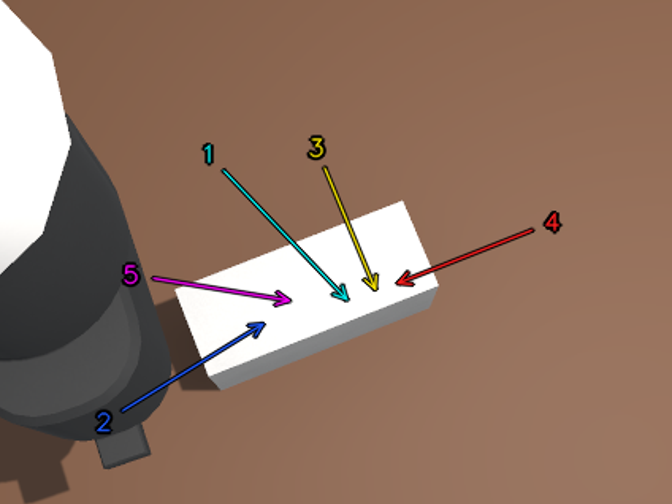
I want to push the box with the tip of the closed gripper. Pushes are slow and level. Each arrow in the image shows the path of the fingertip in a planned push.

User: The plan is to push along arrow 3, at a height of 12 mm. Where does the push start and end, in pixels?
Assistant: From [324, 168] to [375, 288]

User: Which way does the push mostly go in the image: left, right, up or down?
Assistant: down

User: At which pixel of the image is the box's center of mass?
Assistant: [308, 299]

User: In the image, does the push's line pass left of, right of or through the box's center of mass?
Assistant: Right of it

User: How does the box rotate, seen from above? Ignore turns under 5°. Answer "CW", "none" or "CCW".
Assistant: CW
